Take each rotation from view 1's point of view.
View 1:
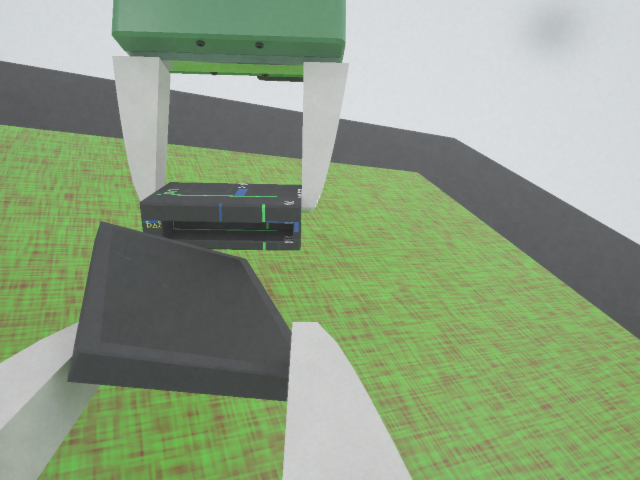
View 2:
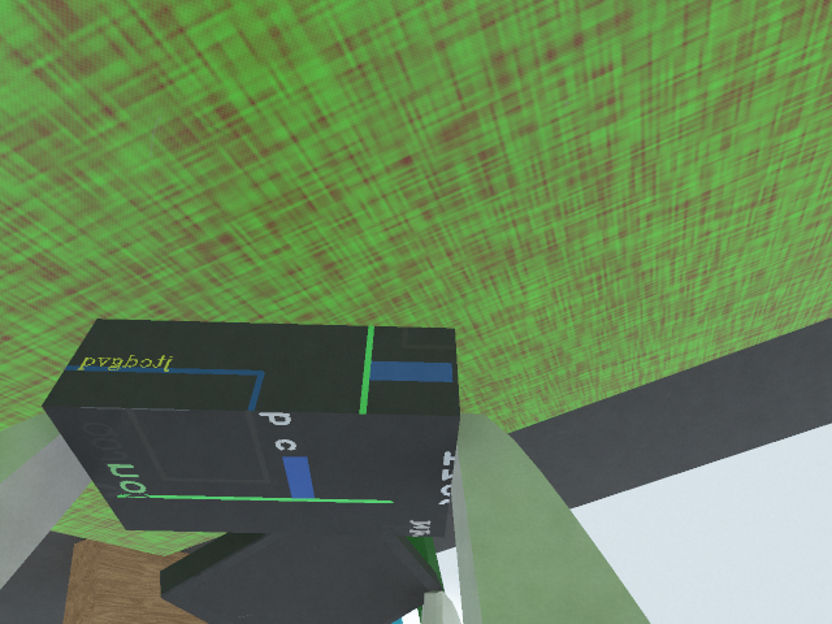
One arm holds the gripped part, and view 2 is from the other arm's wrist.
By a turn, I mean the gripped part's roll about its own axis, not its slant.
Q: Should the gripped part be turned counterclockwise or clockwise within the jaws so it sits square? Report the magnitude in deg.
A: counterclockwise, 23.2°

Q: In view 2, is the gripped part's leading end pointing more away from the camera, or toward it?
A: toward
